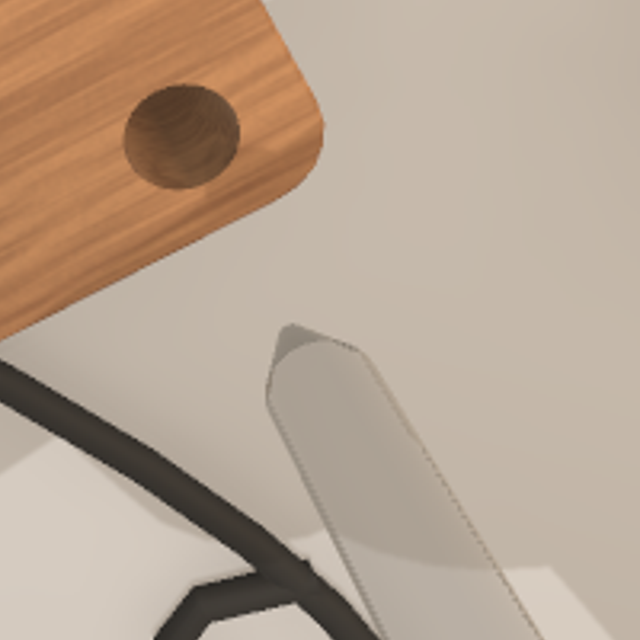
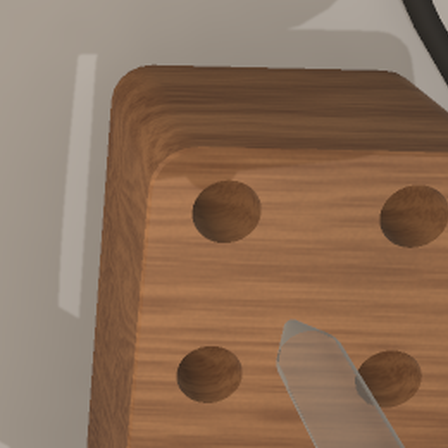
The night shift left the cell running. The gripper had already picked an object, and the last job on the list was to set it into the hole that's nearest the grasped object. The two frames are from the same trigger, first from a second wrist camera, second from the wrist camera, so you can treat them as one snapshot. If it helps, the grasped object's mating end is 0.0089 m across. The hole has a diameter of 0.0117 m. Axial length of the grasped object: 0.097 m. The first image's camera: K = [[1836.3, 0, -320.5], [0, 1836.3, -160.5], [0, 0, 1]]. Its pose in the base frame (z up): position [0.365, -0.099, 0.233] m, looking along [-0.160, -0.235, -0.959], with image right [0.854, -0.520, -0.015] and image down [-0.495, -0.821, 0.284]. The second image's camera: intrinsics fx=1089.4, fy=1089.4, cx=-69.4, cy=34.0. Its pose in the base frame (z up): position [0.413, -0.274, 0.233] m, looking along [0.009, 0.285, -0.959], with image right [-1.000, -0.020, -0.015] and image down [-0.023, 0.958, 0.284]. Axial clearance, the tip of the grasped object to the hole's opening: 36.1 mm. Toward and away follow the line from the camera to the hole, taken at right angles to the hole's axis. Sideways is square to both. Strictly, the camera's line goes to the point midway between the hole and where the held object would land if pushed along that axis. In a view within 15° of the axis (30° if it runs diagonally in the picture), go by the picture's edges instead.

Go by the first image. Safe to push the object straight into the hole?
Yes. It's lined up and straight, so guide it straight in.
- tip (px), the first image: (292, 335)
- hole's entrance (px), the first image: (181, 137)
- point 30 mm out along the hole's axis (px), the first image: (269, 293)
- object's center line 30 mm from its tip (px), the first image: (428, 581)
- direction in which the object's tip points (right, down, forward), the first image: [0.02, -0.28, 0.96]
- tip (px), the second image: (292, 326)
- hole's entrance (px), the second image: (226, 212)
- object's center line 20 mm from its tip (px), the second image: (342, 418)
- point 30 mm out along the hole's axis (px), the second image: (278, 304)
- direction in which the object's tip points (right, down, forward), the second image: [0.01, -0.29, 0.96]
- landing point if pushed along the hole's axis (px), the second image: (227, 210)
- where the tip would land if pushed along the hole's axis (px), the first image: (182, 139)
